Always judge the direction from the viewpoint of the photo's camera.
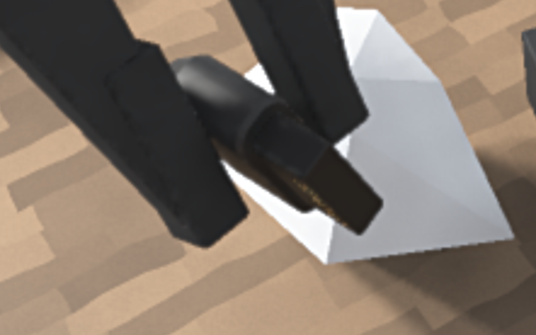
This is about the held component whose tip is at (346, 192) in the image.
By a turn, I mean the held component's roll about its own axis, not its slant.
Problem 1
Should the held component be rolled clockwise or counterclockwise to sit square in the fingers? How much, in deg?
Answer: clockwise, 21.8°
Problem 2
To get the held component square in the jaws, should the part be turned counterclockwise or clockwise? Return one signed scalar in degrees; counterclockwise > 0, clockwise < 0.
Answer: -21.8
